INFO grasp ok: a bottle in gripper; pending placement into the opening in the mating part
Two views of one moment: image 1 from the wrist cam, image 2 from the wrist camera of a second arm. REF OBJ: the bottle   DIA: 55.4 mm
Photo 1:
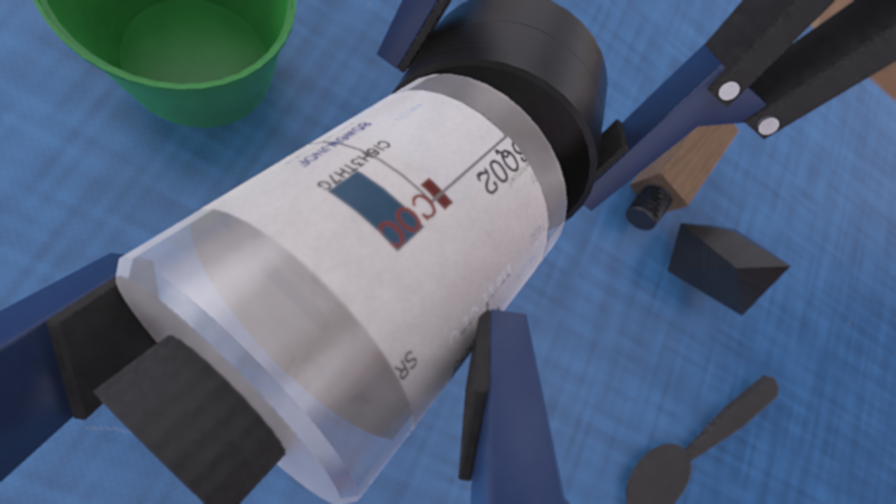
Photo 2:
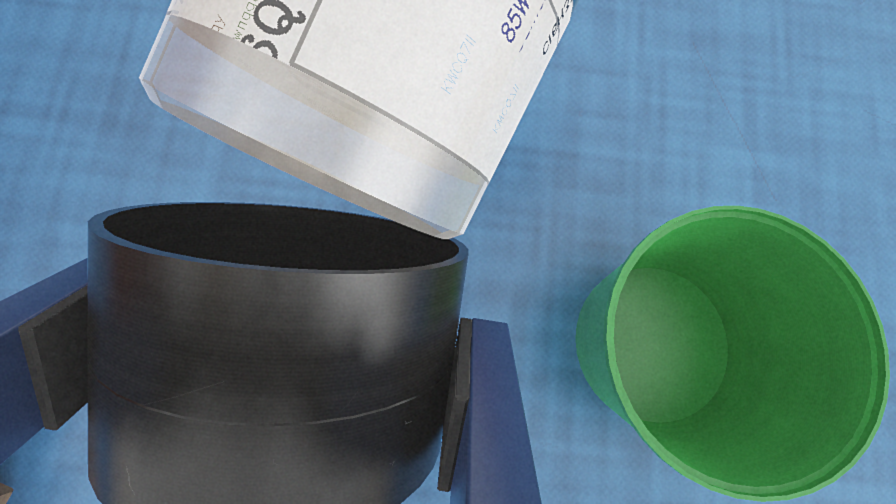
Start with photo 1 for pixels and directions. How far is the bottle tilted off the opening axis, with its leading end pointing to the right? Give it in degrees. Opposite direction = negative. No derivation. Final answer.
19.3

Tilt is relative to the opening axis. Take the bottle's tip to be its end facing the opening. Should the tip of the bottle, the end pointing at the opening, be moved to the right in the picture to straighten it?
No

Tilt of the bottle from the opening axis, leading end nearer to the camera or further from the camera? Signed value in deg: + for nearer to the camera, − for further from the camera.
-0.2

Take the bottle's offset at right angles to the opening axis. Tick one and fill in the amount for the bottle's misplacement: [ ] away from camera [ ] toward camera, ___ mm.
Toward camera, 3.7 mm

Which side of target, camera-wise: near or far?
Near.

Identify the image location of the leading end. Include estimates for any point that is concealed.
(470, 176)

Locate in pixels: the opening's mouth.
(482, 163)

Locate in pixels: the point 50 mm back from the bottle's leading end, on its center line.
(334, 299)

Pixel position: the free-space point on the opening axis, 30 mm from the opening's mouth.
(453, 241)

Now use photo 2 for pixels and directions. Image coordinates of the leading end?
(315, 173)

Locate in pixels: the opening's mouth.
(301, 228)

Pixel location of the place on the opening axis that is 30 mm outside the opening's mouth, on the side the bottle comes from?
(315, 57)

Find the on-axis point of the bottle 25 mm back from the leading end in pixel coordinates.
(377, 40)

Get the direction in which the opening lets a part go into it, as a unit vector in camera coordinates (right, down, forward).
[-0.13, 0.98, 0.17]

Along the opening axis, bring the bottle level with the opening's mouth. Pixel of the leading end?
(310, 232)

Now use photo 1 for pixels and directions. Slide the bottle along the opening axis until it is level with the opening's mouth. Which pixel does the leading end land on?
(480, 152)

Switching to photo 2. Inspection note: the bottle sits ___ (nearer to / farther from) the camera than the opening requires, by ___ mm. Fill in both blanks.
Nearer to, 3.7 mm

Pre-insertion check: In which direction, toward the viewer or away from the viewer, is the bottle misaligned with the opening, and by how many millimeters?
Toward the viewer, 3.7 mm
